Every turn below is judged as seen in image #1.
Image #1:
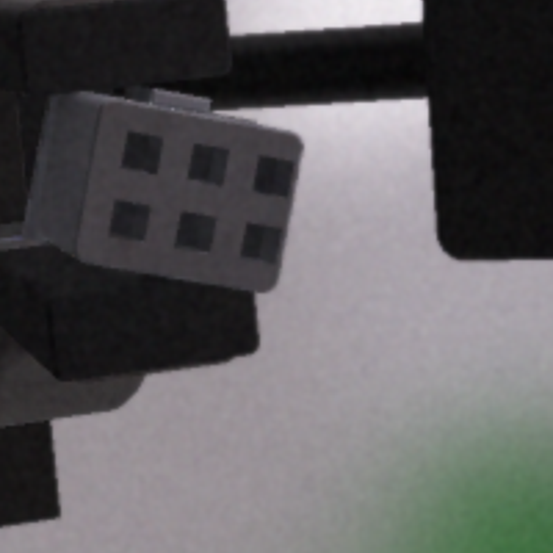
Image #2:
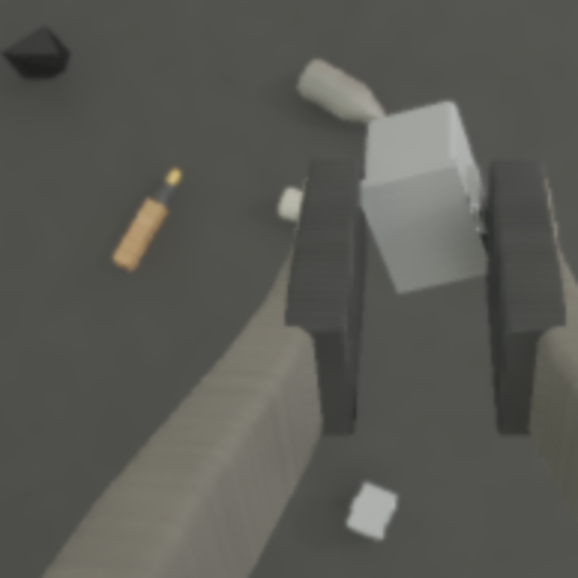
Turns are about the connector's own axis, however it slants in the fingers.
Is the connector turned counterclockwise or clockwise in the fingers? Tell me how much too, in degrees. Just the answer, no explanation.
17° clockwise
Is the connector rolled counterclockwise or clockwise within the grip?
clockwise
